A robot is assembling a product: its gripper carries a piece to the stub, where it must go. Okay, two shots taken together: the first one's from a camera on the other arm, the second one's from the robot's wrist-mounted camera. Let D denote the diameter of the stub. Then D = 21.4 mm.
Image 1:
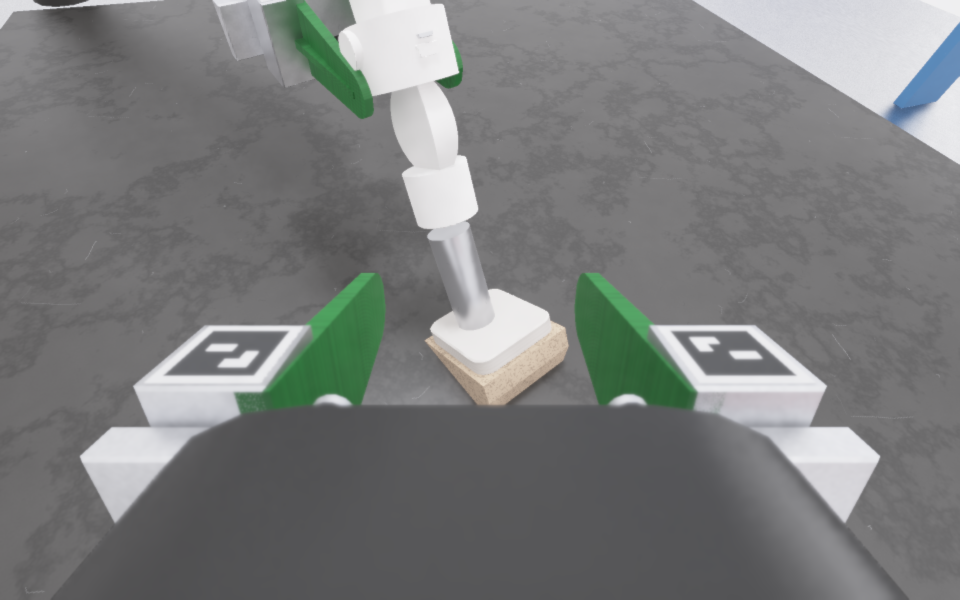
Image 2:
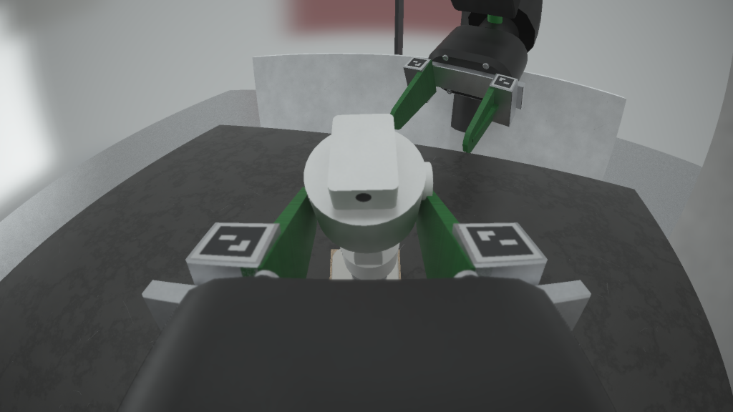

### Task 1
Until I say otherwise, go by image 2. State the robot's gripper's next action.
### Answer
Swing the piece's tail end 2° to the right, pivoting on its leading end. Shift the piece 5 mm toward the viewer. Then push it straight on.
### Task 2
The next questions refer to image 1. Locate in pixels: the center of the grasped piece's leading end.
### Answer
(447, 216)
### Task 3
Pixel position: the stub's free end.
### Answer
(448, 230)
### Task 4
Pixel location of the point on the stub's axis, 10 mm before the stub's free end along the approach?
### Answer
(442, 211)
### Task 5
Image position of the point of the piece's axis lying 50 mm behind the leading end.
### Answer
(416, 102)
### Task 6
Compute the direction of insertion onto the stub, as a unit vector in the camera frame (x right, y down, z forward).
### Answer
[0.25, 0.83, 0.50]
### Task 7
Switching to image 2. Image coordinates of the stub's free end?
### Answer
(369, 268)
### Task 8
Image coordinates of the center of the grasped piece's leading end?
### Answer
(370, 255)
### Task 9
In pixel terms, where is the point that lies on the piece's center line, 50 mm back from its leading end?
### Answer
(367, 213)
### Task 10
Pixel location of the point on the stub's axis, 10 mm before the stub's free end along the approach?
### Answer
(369, 263)
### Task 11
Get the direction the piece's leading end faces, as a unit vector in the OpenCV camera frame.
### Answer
[0.04, 0.49, 0.87]
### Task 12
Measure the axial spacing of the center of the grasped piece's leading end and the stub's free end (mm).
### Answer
9 mm
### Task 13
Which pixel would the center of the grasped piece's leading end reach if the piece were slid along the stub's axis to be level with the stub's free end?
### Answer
(370, 260)
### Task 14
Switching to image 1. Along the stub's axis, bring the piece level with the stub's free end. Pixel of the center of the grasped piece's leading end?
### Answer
(452, 232)
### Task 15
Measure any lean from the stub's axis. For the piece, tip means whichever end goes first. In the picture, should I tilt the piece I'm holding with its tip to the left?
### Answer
No
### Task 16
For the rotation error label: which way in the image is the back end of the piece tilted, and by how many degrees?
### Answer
Right, 2°
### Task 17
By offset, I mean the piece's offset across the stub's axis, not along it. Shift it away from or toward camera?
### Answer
Away
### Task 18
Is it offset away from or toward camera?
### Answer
Toward
